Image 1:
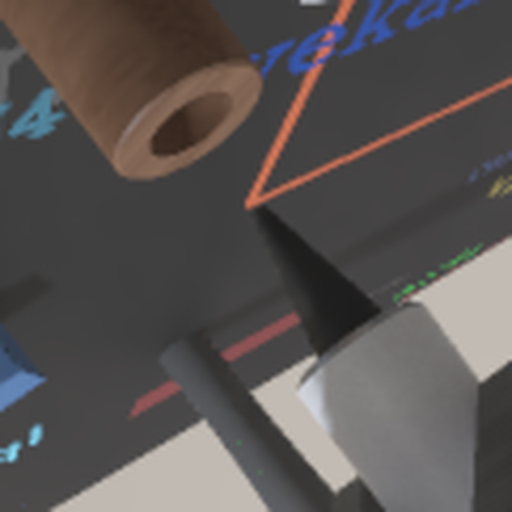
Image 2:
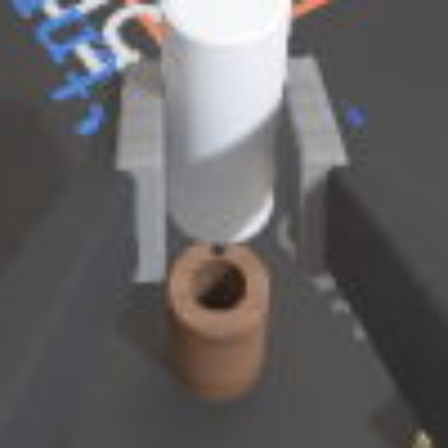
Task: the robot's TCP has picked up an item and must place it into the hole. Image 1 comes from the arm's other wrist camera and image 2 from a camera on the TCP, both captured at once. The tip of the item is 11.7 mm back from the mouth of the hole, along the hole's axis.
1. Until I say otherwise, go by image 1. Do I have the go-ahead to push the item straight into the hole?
Yes. It's lined up and straight, so push it straight in.
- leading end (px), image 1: (258, 210)
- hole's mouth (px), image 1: (191, 124)
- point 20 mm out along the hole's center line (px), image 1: (301, 272)
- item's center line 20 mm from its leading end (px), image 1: (365, 354)
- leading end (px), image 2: (218, 253)
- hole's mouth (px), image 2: (218, 285)
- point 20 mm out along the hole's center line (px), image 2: (220, 231)
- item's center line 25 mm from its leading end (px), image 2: (220, 178)
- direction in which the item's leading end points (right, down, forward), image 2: [-0.02, 0.70, 0.71]
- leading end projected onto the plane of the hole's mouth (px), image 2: (217, 284)
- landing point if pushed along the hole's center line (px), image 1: (194, 123)
